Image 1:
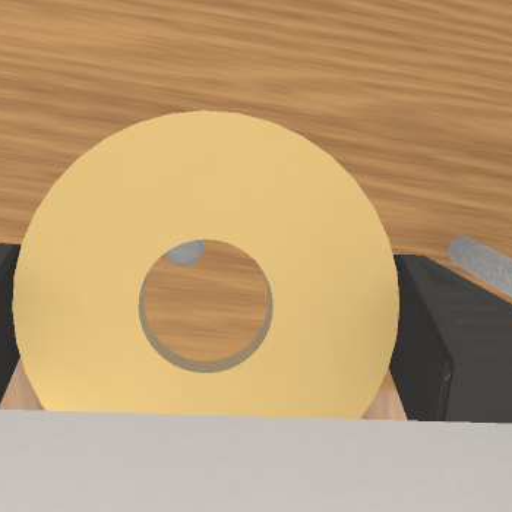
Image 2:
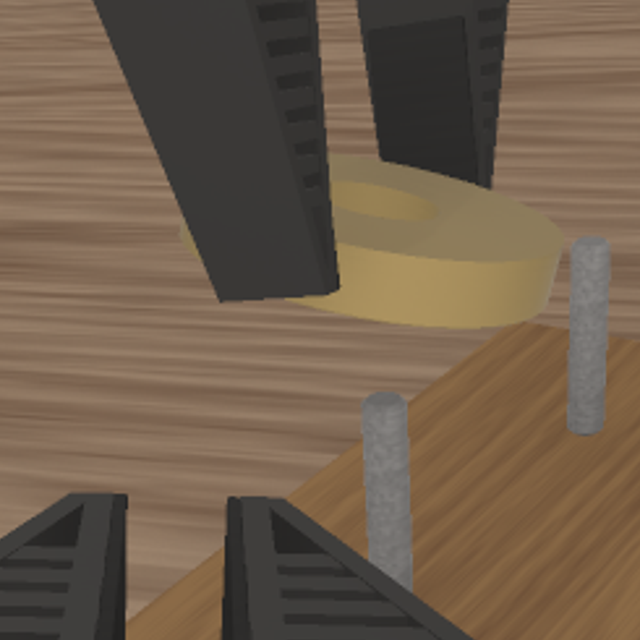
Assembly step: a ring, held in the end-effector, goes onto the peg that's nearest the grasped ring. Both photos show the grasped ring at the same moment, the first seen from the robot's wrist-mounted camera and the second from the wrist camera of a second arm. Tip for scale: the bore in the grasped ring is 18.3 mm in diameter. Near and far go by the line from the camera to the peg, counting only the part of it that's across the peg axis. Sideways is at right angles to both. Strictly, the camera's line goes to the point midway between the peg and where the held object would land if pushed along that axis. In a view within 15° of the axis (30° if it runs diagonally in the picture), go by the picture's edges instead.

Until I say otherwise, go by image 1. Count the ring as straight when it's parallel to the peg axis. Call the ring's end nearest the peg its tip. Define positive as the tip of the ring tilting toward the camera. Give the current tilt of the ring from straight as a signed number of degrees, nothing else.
-15
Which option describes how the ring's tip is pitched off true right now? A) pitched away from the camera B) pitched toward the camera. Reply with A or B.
A
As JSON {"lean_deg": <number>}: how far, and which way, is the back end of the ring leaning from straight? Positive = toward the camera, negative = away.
{"lean_deg": 15}
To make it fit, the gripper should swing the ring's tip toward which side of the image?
Left
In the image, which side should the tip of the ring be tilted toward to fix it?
Left
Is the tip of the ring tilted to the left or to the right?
The tip is tilted to the right.
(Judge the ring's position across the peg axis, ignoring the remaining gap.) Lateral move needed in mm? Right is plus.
1.2 mm
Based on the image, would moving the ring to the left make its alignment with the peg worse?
Yes
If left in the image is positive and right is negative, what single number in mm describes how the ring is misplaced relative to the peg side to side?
+1.2 mm
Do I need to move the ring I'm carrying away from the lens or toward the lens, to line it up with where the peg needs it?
I need to move it toward the lens.
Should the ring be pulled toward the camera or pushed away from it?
pulled
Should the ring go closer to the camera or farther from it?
Closer
